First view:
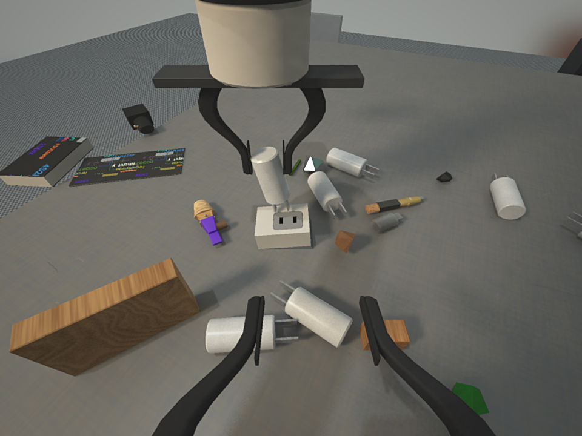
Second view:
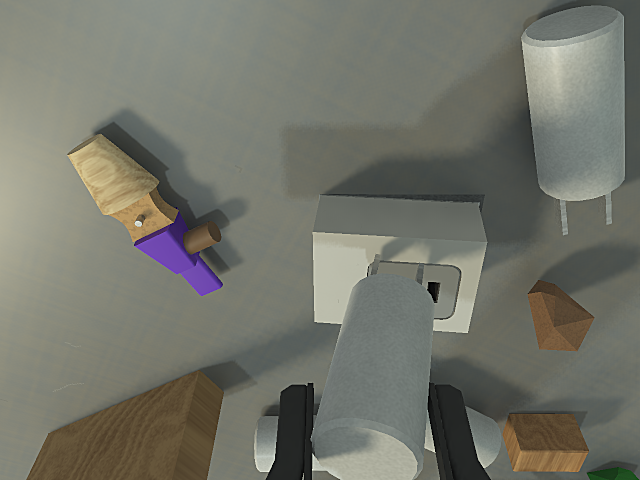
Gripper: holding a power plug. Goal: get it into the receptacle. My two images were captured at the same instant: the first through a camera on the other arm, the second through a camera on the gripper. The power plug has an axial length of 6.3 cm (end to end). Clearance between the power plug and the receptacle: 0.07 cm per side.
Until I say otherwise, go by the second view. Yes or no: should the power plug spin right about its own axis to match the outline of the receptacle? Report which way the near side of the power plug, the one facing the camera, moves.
No
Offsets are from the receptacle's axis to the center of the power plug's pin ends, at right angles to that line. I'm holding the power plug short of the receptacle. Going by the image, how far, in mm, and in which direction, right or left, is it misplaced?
4 mm, left
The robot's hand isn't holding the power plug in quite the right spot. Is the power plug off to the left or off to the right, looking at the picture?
It's off to the left.
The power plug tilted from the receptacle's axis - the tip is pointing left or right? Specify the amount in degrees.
6 degrees right
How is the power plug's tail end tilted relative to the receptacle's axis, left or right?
Left
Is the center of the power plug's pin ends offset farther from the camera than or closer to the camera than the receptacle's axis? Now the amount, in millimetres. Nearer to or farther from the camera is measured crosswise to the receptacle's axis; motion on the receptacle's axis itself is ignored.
12 mm closer
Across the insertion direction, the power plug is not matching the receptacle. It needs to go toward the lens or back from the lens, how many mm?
Back from the lens, 12 mm.
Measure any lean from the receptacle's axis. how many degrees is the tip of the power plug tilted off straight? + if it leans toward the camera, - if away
-2°
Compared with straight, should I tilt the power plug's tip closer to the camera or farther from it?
Closer to the camera.
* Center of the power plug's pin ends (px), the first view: [282, 209]
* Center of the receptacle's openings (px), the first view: [287, 220]
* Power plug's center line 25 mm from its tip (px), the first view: [275, 189]
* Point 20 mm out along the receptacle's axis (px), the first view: [285, 204]
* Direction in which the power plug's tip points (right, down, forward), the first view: [0.21, 0.67, 0.71]
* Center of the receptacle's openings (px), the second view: [411, 291]
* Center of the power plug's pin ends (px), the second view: [398, 266]
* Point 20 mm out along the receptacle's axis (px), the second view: [413, 339]
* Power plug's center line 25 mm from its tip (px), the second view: [387, 325]
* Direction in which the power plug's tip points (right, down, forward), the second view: [0.21, -0.55, 0.81]
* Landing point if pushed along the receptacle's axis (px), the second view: [398, 260]
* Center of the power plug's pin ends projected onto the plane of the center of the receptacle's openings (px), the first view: [282, 211]
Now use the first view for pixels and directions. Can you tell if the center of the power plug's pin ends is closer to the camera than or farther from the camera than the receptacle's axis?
Farther
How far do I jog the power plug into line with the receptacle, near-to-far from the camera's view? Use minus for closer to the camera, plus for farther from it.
-12 mm
